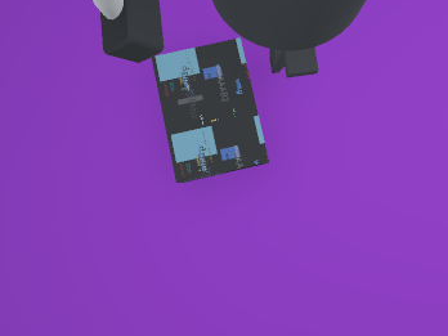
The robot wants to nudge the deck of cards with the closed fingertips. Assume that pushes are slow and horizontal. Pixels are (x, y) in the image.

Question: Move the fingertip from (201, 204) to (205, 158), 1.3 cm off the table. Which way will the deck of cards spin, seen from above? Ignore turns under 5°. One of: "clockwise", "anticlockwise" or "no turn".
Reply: no turn
